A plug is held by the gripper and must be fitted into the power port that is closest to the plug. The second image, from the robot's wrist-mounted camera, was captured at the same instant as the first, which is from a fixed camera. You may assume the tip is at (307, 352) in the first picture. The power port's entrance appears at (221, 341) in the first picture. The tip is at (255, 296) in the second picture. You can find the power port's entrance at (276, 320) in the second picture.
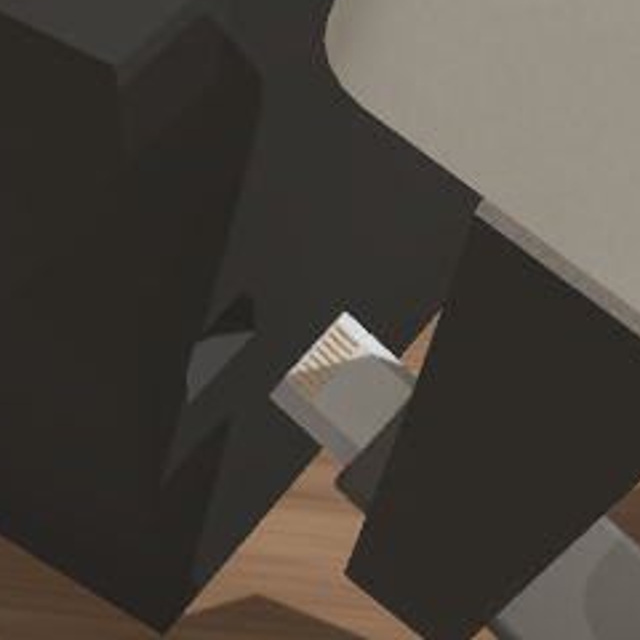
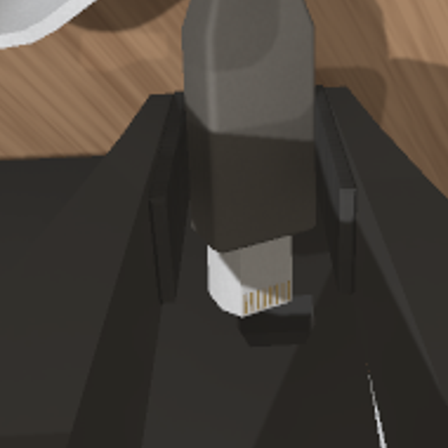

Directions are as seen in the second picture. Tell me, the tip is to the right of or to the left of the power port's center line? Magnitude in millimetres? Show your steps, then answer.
Tip at (255, 296), power port at (276, 320)
Gap along the axis ≈ 10.2 mm
Pushed straight in, it lands at (257, 329)
Its miss has a component of 19.2 px left
Scale that way ≈ 5.61 px/mm
Offset = 19.2 / 5.61 = 3.4 mm
Final answer: left, 3.4 mm
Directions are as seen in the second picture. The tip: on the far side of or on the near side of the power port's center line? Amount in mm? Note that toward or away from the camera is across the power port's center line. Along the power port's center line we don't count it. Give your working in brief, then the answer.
The second picture: tip at (255, 296), power port at (276, 320)
The first picture: tip at (307, 352), power port at (221, 341)
Let g be the gap along the axis, d the offset away from the second picture's camera, and s the offset to the right in the second picture
s ≈ -3.4 mm
In the second picture it looks 3.8 mm out along the axis: 0.51 g + 0.86 d + 0.02 s = 3.8
In the first picture it looks 9.6 mm out along the axis: 0.91 g + 0.33 d - 0.23 s = 9.6
Solving: g = 10.3 mm, d = -1.6 mm
Final answer: near side, 1.6 mm
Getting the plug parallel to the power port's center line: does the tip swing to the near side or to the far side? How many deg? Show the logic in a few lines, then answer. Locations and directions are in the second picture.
Tip at (255, 296)
30 mm back along its center line: (250, 125)
If it were straight, that would be at (250, 174)
The difference has a component of 63.1 px to the far side
At about 4.83 px/mm, that's 63.1 / 4.83 = 13.1 mm
Its rear end leans asin(13.1 / 30) = 26° that way, so its tip points to the near side
Final answer: far side, 26°
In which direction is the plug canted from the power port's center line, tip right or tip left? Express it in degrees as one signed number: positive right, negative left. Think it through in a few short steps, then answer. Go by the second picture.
Tip at (255, 296)
30 mm back along its center line: (250, 125)
If it were straight, that would be at (250, 174)
The difference has a component of 0.0 px left
At about 6.78 px/mm, that's 0.0 / 6.78 = 0.0 mm
Its rear end leans asin(0.0 / 30) = 0° that way
Final answer: 0
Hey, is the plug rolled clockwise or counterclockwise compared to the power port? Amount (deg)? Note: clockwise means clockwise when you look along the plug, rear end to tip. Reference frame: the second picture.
counterclockwise, 25°
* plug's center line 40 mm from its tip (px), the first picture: (561, 586)
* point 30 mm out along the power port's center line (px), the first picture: (433, 455)
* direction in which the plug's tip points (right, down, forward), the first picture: [-0.74, -0.66, 0.13]
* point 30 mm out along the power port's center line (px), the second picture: (275, 212)
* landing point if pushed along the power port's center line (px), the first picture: (237, 315)
